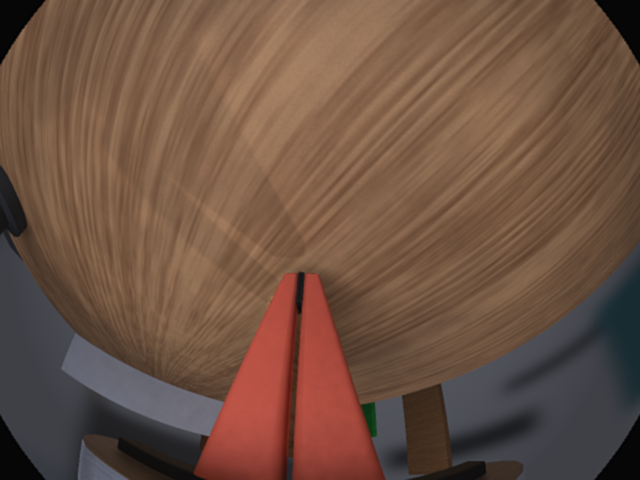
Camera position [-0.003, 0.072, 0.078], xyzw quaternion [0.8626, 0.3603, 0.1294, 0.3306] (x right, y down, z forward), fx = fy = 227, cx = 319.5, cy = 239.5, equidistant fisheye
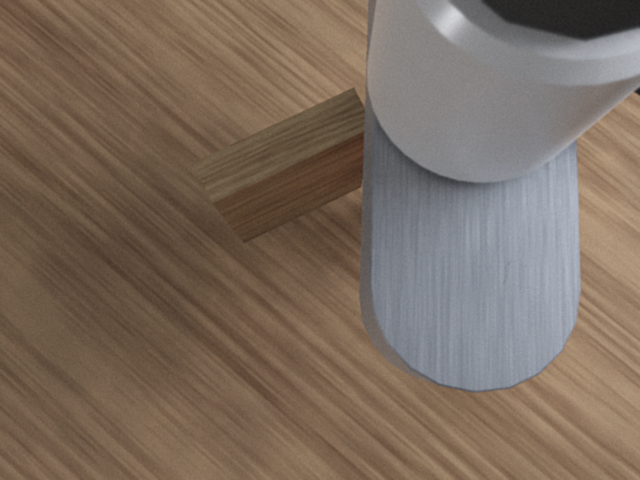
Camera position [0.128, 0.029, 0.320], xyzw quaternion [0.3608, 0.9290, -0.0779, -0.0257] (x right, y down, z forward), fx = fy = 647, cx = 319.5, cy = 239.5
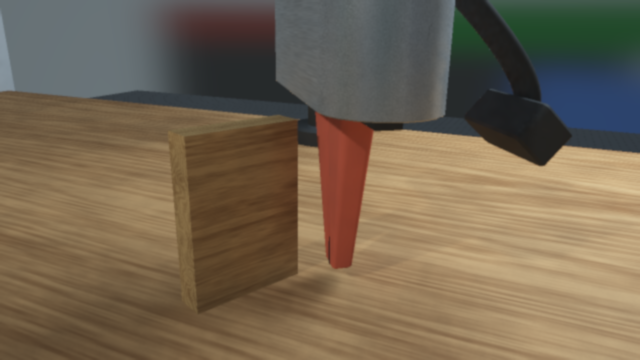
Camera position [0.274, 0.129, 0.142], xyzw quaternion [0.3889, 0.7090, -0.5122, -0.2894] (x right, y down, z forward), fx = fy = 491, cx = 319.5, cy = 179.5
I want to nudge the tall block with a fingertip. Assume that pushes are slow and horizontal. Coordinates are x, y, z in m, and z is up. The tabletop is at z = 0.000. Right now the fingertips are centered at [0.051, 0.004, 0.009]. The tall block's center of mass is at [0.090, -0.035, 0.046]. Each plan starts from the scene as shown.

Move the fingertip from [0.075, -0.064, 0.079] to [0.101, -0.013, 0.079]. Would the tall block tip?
Yes

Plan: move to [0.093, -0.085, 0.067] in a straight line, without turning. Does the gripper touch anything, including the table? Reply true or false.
true

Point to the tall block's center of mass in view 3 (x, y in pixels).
[240, 209]

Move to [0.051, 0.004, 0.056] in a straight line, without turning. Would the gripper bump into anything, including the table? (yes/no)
no

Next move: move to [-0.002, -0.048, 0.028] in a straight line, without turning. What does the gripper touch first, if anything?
Nothing

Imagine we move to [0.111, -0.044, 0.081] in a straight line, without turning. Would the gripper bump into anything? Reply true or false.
true

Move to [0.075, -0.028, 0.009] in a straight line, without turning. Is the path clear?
No.
